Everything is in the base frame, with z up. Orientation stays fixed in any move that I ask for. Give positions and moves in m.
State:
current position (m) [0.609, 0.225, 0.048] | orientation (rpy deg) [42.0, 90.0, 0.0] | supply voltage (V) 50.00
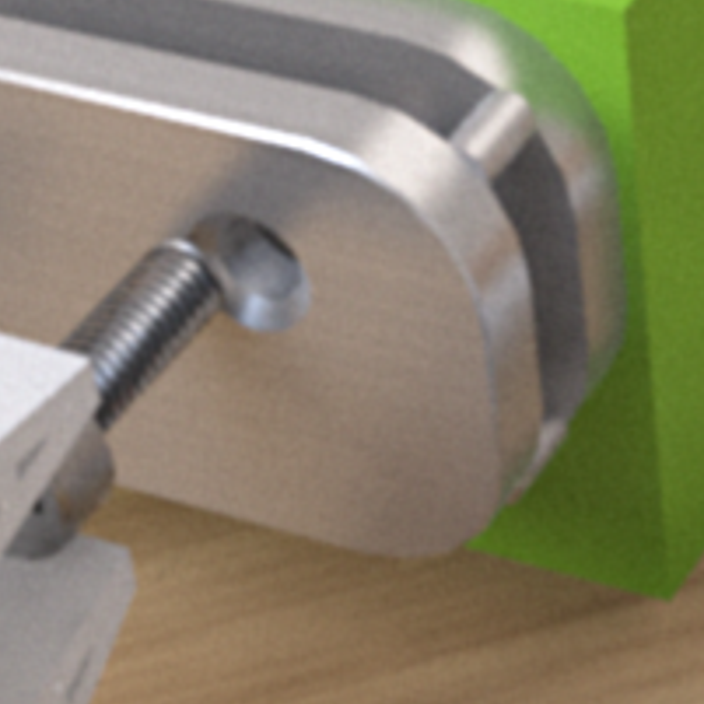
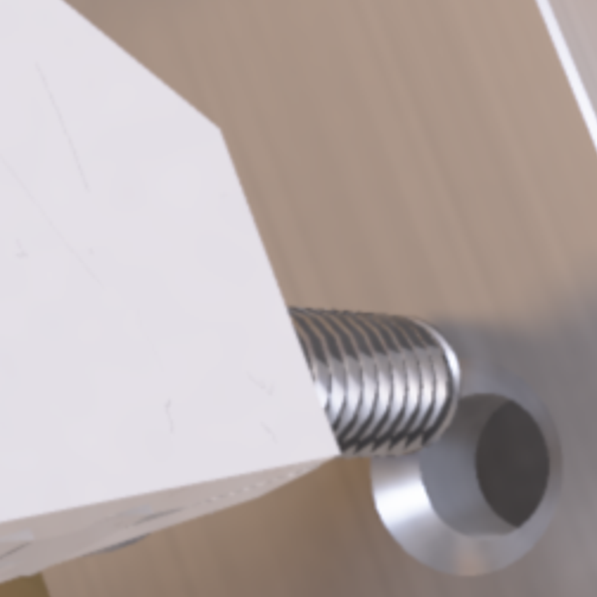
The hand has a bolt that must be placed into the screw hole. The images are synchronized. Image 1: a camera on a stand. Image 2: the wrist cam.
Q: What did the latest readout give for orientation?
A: [42.0, 90.0, 0.0]
